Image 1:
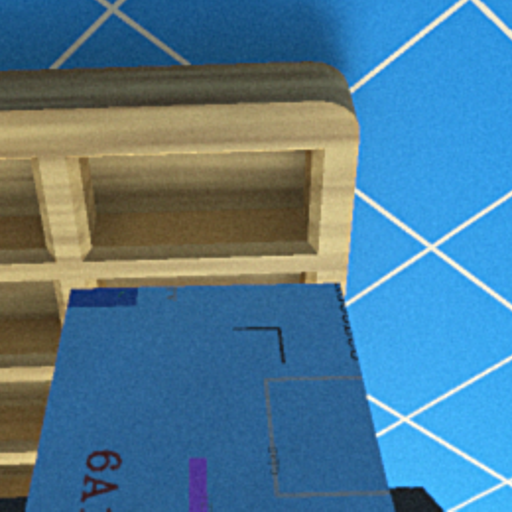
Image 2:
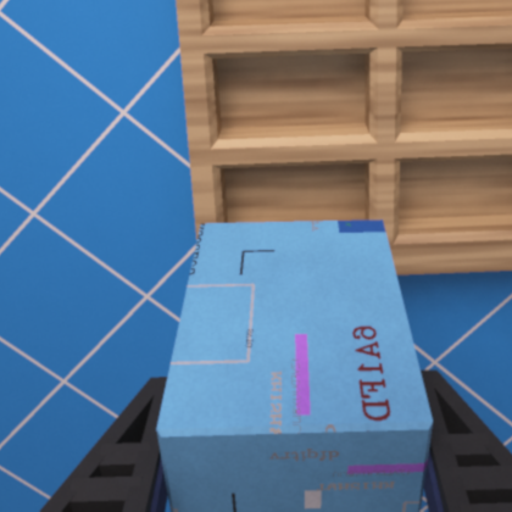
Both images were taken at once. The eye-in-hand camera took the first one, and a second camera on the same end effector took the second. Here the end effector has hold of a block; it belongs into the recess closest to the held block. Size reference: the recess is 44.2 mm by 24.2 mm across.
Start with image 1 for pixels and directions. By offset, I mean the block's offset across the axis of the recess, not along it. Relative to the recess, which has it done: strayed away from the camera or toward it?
away
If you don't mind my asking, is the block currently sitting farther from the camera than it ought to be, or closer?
farther
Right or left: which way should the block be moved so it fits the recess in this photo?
left
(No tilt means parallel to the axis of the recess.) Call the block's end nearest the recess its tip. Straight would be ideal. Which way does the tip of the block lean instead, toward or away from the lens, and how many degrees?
Away from the lens, 9°
